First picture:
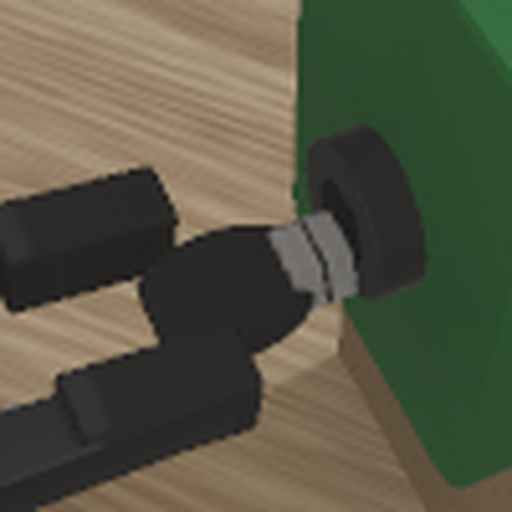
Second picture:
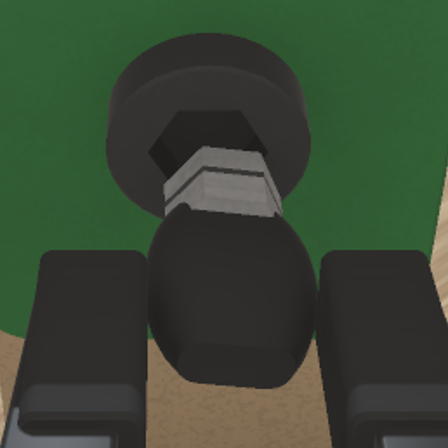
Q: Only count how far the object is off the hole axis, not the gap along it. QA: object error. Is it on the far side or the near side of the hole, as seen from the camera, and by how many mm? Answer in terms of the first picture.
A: Far side, 2.5 mm
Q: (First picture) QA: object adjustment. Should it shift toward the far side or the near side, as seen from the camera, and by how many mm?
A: Near side, 2.5 mm
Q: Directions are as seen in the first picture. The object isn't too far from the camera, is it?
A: Yes, it is.
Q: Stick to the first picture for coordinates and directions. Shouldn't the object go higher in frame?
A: Yes
